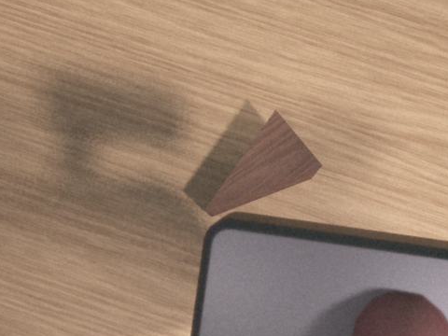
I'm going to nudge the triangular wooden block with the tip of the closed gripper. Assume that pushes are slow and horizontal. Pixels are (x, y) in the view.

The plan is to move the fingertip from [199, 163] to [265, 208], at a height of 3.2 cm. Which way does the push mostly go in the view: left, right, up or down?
right

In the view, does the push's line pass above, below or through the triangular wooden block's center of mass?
Below it

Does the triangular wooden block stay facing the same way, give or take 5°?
No
